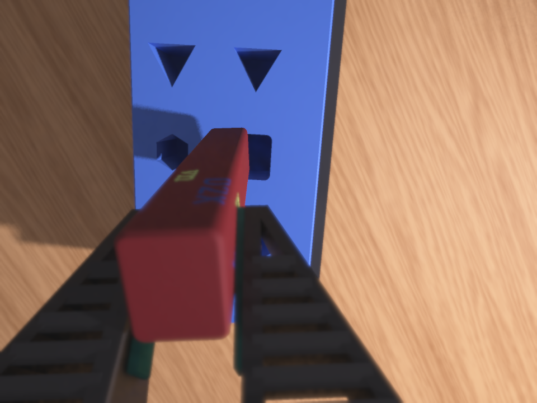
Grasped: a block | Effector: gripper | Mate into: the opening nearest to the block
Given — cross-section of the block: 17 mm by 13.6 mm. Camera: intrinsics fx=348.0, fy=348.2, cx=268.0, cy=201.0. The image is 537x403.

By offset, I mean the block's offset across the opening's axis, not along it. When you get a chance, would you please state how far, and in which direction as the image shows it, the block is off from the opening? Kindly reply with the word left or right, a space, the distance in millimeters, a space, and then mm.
left 8 mm
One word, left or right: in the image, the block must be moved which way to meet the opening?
right
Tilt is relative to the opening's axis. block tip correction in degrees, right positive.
3.1
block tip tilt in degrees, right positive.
-3.1
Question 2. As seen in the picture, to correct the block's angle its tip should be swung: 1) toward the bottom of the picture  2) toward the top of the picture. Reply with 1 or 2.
1
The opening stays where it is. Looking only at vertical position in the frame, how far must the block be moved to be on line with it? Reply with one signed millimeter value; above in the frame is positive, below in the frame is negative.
-3 mm
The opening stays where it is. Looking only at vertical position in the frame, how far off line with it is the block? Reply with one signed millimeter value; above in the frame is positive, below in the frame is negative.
+3 mm
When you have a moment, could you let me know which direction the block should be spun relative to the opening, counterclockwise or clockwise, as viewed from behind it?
Clockwise
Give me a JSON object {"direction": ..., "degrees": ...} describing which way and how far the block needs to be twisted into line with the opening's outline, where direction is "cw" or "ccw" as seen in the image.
{"direction": "cw", "degrees": 4.7}
